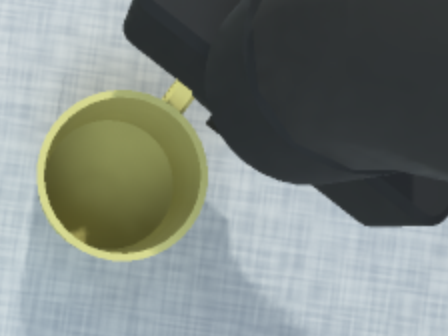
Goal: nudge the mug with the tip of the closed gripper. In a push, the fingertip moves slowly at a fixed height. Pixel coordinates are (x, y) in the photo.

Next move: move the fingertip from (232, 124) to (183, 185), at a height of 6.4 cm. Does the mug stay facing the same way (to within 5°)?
No.
